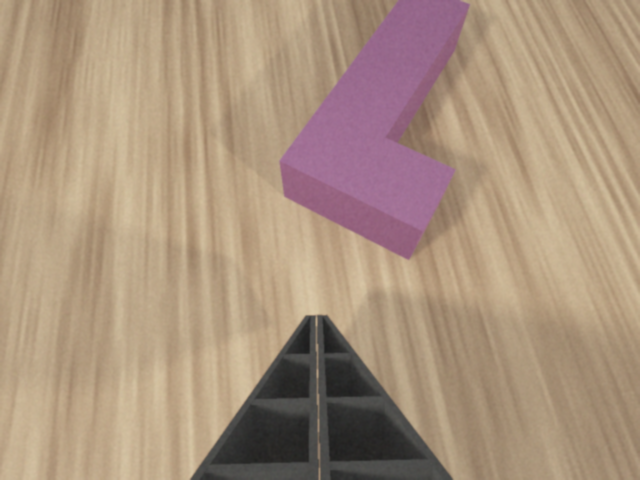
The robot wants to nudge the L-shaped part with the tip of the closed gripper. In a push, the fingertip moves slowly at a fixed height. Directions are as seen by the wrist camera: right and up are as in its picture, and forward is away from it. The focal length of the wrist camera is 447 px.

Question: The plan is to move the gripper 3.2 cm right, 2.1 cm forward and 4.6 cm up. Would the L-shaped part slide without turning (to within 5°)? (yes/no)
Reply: no

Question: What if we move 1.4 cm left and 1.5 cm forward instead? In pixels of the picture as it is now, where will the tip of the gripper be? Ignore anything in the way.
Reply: [274, 328]

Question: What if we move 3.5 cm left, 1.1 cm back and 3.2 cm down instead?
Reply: [193, 460]
